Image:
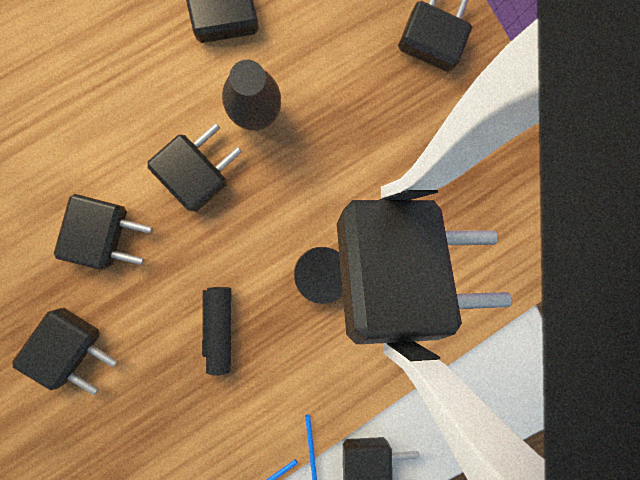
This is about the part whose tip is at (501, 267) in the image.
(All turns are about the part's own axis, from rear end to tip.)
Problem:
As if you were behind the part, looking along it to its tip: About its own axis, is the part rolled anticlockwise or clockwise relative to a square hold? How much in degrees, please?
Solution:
Anticlockwise, 20°
